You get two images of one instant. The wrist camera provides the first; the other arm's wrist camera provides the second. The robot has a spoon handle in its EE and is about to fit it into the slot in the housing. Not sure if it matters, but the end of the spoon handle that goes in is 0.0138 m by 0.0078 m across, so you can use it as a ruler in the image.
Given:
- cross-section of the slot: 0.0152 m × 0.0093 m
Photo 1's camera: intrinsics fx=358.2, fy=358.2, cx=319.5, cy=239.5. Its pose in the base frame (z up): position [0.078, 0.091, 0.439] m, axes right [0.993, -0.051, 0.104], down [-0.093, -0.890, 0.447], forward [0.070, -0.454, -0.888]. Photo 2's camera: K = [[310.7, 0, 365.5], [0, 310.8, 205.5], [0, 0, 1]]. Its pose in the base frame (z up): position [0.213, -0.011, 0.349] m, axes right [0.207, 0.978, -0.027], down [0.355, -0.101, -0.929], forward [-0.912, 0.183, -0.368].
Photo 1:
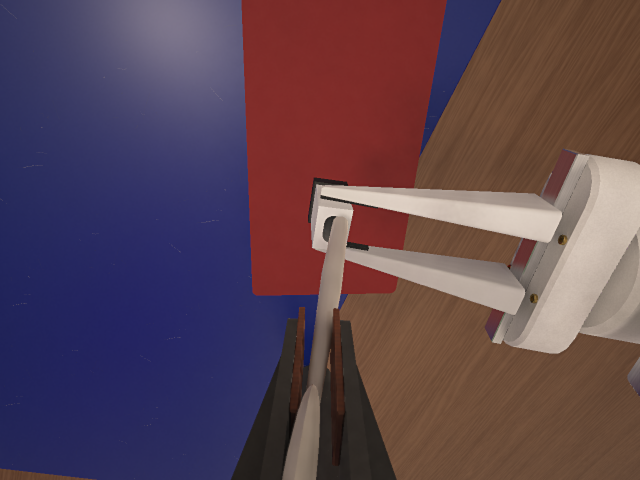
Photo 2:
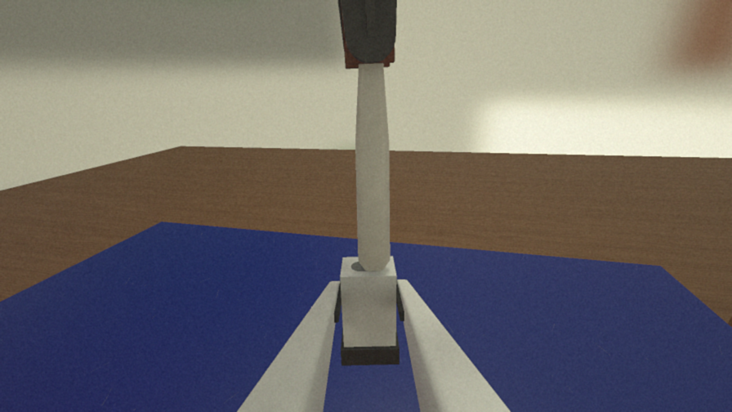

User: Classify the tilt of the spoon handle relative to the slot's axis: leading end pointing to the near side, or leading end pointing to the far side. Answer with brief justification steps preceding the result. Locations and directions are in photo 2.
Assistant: If it were straight, the spoon handle would be seen about 60° from end-on
It's seen about 69° from end-on
Its tail end leans 69 - 60 = 9° to the far side, so its leading end points to the near side
So: Near side
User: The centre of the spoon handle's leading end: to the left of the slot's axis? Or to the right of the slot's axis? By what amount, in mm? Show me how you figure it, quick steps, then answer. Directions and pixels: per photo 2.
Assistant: Leading end at (374, 269), slot at (368, 266)
Gap along the axis ≈ 0.5 mm
Pushed straight in, it lands at (374, 270)
Its miss has a component of 6.2 px right
Scale that way ≈ 2.28 px/mm
Offset = 6.2 / 2.28 = 2.7 mm
So: 2.7 mm right
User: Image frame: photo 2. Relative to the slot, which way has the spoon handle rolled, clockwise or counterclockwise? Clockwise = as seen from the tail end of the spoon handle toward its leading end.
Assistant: Counterclockwise
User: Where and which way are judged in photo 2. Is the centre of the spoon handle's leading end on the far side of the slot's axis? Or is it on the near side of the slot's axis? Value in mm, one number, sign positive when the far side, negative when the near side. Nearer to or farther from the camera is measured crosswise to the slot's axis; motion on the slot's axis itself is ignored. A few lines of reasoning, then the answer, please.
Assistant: Photo 2: leading end at (374, 269), slot at (368, 266)
Photo 1: leading end at (340, 226), slot at (332, 229)
Let g be the gap along the axis, d the offset away from photo 2's camera, and s the offset to the right in photo 2
s ≈ 2.7 mm
In photo 2 it looks -1.3 mm out along the axis: 0.88 g + 0.48 d - 0.01 s = -1.3
In photo 1 it looks 4.4 mm across the axis (right is positive): -0.94 d + 0.33 s = 4.4
Solving: g = 0.6 mm, d = -3.7 mm
So: -3.7
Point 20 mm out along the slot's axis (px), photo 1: (335, 247)
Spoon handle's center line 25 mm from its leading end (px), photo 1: (337, 247)
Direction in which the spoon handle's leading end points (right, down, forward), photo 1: [0.11, -0.41, 0.91]
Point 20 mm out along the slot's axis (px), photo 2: (367, 224)
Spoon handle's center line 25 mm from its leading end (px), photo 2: (373, 212)
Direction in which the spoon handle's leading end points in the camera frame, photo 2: [0.02, 0.99, 0.16]
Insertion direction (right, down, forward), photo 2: [0.02, 0.95, 0.31]
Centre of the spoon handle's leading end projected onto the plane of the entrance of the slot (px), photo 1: (340, 225)
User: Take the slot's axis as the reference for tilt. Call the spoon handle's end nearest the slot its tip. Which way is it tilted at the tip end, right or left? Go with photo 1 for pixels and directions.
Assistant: right
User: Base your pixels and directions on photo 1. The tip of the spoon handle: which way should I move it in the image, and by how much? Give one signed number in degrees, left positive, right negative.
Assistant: 8°
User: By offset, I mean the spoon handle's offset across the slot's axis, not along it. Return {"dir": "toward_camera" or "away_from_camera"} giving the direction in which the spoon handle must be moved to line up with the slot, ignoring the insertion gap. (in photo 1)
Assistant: {"dir": "away_from_camera"}
